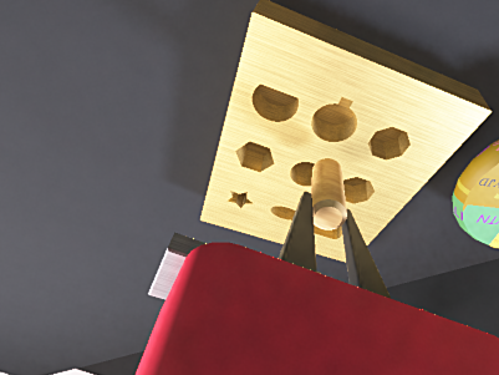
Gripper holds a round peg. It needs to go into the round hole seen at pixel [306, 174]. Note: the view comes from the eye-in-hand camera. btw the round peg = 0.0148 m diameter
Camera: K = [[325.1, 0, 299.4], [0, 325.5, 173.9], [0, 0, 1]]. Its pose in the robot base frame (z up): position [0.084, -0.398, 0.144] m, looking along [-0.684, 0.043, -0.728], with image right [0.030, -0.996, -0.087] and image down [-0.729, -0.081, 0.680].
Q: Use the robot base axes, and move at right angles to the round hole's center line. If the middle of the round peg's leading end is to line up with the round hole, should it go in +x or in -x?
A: -x
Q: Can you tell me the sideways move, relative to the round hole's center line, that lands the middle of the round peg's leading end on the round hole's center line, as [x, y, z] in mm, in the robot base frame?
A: [-14.7, 10.6, 0.0]
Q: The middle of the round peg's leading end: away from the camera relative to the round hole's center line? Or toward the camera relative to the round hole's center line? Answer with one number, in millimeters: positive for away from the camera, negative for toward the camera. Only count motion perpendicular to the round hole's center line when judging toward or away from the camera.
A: -15
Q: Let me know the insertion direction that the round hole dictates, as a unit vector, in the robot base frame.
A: [0.00, 0.00, -1.00]
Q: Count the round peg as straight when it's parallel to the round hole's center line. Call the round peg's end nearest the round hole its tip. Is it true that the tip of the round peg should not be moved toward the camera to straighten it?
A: No
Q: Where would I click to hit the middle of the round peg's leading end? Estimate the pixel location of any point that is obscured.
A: (327,169)
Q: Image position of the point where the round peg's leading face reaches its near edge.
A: (328,160)
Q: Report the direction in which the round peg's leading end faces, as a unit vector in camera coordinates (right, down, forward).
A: [0.06, -0.47, 0.88]
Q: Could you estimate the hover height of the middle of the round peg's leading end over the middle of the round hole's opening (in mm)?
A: 11 mm
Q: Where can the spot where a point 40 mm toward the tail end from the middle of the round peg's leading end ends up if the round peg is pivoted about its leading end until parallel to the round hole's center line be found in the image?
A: (324,234)
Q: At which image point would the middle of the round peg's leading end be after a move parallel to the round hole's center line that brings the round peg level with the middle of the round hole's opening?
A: (327,156)
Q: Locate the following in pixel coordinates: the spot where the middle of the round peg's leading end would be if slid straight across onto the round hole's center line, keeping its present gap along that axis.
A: (305,188)
